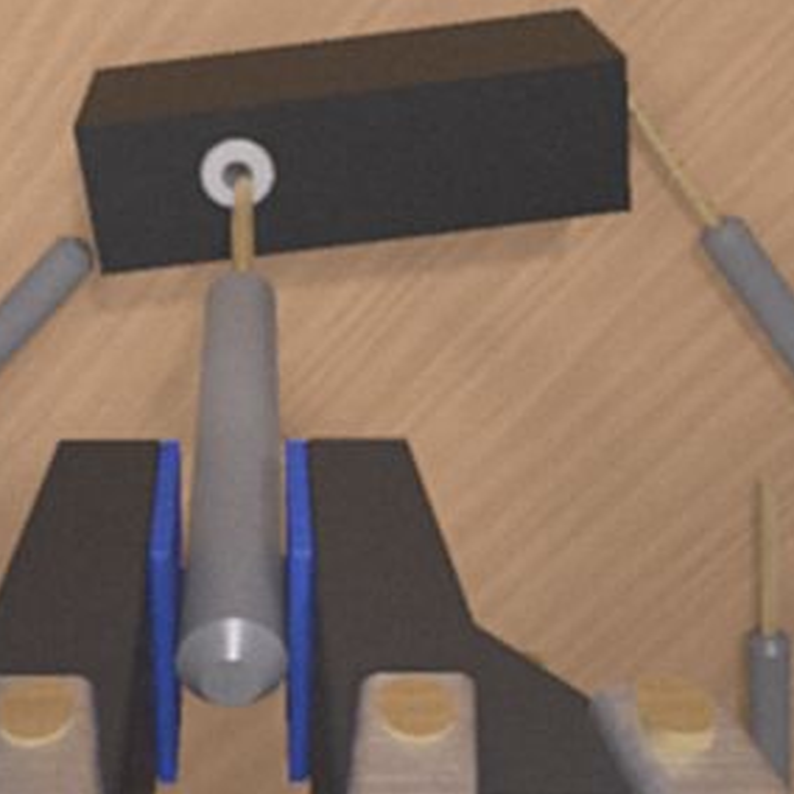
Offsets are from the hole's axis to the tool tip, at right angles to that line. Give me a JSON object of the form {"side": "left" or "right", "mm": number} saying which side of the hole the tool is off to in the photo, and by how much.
{"side": "right", "mm": 1}

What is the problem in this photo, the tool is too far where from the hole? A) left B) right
B

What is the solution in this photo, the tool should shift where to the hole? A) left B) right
A
